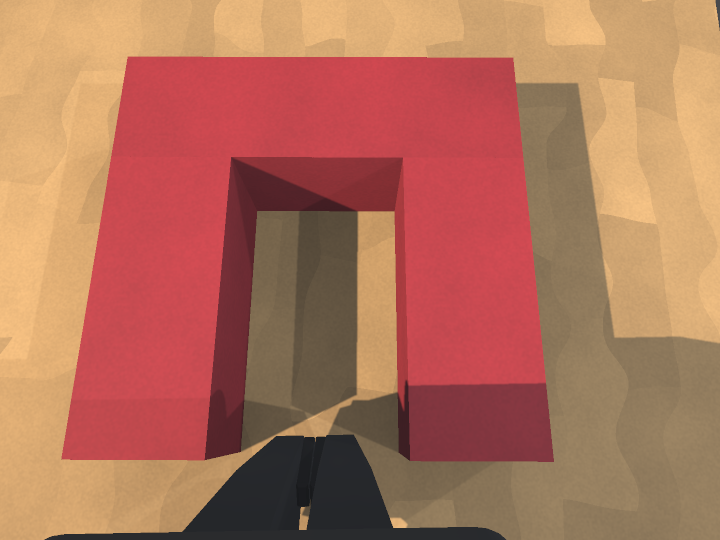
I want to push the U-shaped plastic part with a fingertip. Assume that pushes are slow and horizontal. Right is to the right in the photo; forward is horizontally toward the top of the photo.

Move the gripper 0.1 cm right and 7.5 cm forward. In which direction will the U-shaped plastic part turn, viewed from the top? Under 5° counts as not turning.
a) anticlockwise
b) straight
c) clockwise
b
